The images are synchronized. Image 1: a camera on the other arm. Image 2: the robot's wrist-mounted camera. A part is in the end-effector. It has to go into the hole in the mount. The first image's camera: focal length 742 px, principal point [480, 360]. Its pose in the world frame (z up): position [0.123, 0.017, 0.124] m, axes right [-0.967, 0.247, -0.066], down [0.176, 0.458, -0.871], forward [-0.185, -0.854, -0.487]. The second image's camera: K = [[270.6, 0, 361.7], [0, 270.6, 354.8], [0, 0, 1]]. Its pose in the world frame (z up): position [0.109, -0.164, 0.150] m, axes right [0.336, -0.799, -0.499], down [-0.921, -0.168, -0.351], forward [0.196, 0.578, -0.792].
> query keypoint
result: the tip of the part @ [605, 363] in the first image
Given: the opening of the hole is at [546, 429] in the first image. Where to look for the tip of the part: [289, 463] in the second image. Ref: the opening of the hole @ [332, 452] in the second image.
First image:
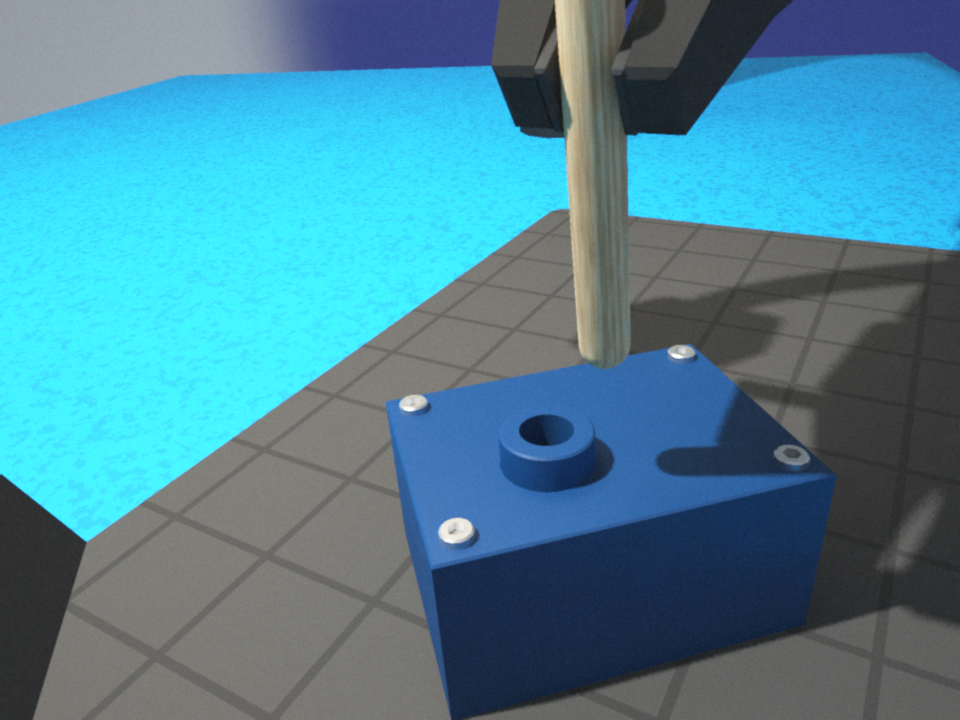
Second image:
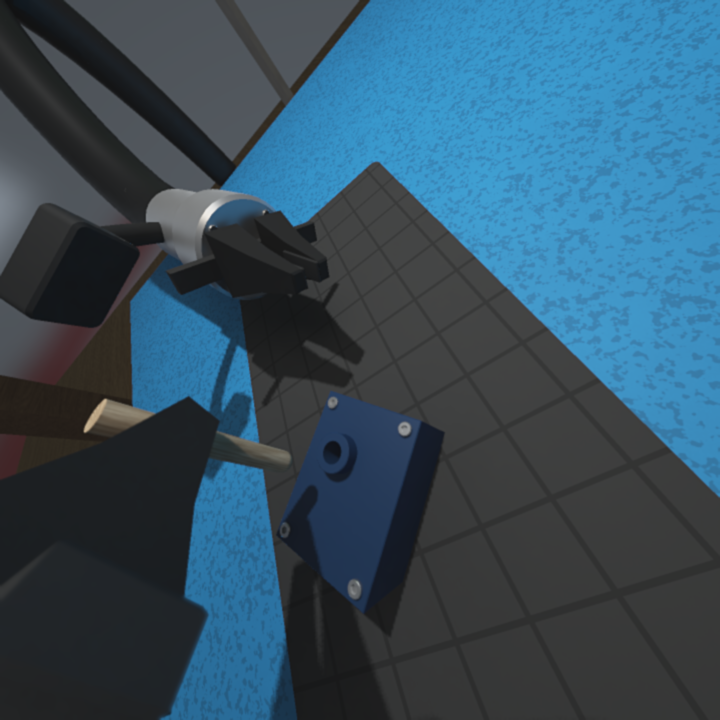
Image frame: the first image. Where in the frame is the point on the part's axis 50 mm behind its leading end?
[591, 51]

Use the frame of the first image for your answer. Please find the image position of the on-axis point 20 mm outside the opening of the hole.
[543, 332]

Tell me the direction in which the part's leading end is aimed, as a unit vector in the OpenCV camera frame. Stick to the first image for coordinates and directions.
[0.13, 0.79, 0.60]

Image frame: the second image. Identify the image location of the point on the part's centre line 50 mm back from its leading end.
[158, 430]

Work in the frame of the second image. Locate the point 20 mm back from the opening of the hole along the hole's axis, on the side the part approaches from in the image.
[301, 449]

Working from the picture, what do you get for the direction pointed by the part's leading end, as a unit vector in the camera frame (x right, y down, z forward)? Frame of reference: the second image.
[0.55, 0.46, 0.69]

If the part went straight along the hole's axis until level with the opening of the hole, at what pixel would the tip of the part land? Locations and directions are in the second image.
[314, 464]

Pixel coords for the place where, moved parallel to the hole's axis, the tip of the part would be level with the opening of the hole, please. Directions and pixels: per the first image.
[603, 442]

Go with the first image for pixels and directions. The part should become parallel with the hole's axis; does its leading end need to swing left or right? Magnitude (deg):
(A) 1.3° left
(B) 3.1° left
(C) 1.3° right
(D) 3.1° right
B

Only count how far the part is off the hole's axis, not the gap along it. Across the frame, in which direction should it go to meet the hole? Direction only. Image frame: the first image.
left

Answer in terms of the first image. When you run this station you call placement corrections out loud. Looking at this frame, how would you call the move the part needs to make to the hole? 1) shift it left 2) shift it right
1

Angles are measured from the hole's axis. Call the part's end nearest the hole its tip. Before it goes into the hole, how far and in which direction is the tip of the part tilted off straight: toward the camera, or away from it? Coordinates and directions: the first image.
8.5° away from the camera

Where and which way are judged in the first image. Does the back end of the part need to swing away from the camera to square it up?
Yes

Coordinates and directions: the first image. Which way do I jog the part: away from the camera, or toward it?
away

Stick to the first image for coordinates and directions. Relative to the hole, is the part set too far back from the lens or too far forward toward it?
Too far forward toward the lens, 3.7 mm.

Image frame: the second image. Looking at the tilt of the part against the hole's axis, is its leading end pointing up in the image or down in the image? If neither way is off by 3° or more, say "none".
down

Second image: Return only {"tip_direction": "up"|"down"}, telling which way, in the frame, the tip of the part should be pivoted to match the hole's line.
{"tip_direction": "up"}
